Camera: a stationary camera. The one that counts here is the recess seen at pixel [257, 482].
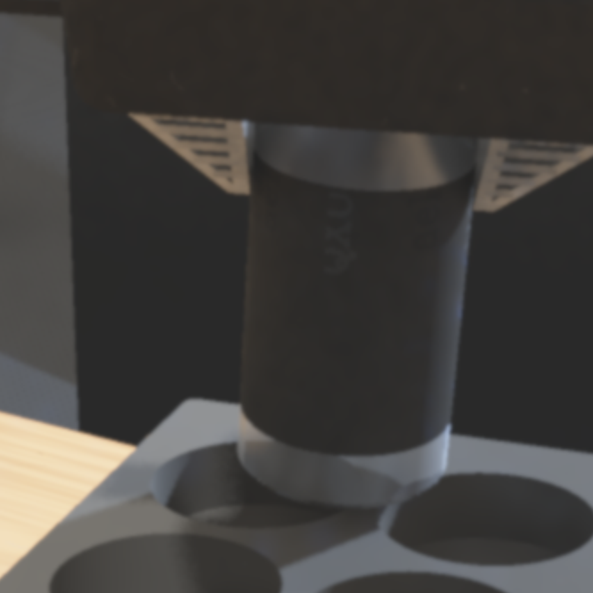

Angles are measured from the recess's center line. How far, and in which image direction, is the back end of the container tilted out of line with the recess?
3° to the right
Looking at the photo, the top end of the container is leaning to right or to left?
right
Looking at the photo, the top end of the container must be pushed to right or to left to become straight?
left
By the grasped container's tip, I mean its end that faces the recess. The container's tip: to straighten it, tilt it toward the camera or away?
Toward, by 4°.
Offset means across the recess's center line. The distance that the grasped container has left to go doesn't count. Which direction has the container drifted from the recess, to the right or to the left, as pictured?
It has drifted to the right.
